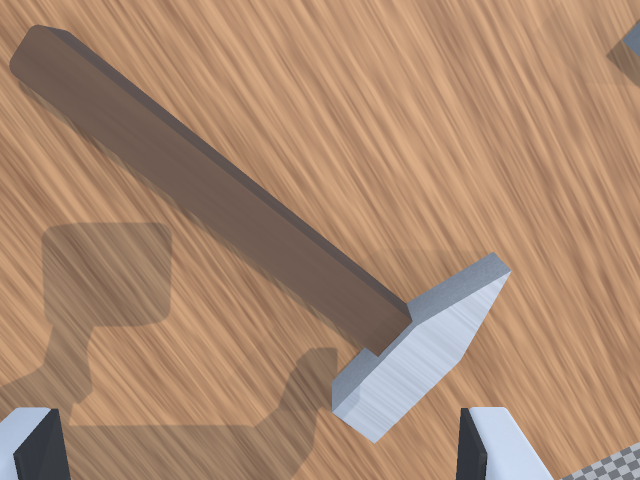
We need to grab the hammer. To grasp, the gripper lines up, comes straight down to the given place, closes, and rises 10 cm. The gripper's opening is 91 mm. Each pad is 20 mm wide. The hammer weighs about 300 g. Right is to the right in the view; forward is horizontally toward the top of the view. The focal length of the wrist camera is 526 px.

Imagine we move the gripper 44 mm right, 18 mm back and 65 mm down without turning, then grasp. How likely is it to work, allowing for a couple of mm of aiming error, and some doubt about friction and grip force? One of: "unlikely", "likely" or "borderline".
unlikely
